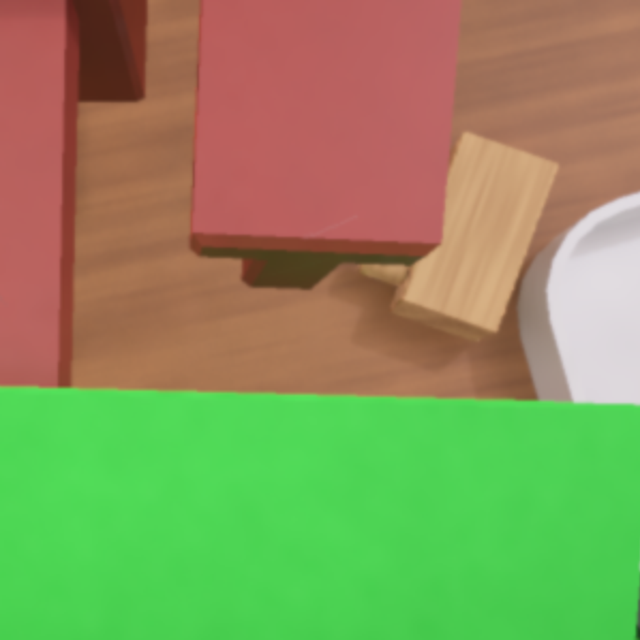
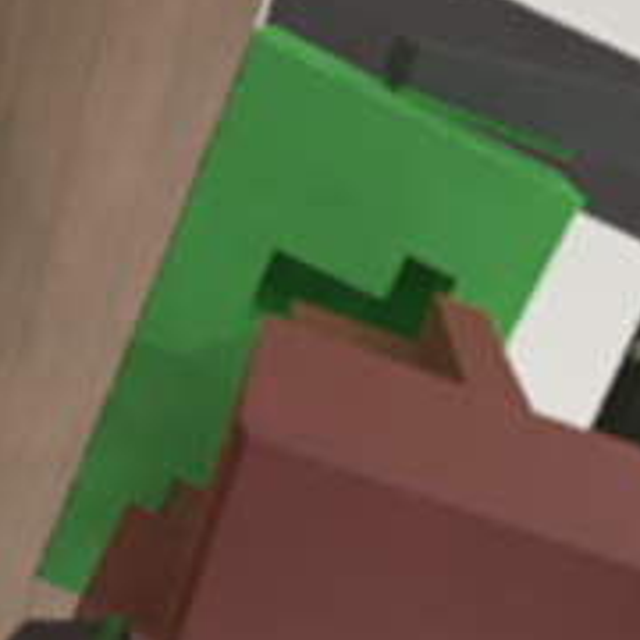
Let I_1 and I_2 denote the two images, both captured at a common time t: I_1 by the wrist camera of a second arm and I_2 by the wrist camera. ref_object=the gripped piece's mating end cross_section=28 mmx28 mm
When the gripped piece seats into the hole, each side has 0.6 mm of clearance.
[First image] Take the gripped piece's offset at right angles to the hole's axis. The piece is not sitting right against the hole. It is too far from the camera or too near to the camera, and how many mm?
Too near to the camera, by 5.6 mm.
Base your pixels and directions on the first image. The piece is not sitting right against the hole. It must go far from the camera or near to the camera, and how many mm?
Far from the camera, by 5.6 mm.
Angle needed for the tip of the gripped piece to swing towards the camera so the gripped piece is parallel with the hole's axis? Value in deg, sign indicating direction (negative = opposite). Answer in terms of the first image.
1
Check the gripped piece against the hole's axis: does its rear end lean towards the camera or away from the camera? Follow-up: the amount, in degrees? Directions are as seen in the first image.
1° towards
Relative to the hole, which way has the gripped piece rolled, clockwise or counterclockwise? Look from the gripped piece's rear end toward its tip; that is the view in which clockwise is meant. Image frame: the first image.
Counterclockwise
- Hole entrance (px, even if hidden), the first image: [289, 406]
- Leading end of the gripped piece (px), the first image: [295, 272]
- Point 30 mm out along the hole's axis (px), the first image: [300, 183]
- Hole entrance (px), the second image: [340, 320]
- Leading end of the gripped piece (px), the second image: [369, 363]
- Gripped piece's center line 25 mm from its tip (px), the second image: [373, 410]
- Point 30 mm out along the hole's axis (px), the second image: [335, 367]
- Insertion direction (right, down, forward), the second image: [-0.01, -0.42, 0.91]
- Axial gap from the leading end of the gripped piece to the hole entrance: 17.1 mm
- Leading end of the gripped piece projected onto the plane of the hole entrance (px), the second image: [369, 337]
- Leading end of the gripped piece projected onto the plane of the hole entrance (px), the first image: [289, 404]
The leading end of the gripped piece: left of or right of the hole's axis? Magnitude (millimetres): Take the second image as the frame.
4.8 mm right
